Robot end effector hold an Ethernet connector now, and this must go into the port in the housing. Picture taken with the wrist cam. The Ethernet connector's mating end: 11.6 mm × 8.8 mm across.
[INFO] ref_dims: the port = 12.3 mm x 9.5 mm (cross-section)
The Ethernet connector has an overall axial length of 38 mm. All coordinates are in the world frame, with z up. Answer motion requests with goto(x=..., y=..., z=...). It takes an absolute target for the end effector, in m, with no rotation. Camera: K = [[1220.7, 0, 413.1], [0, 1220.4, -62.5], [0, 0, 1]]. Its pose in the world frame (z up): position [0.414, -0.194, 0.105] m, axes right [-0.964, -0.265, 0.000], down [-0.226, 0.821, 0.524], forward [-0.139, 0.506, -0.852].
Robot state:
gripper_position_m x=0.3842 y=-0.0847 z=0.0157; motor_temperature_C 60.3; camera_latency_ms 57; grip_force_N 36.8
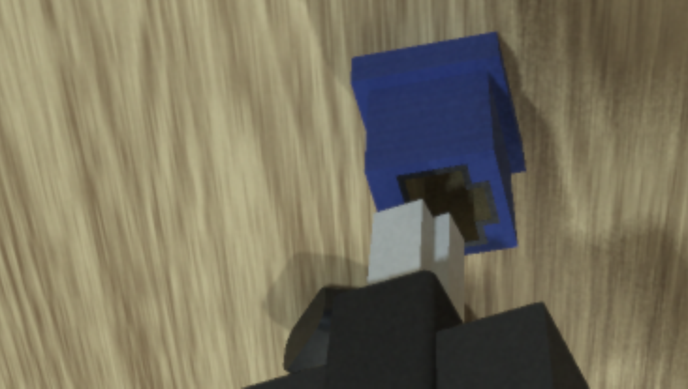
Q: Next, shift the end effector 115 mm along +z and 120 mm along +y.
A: goto(x=0.3842, y=0.0353, z=0.1307)
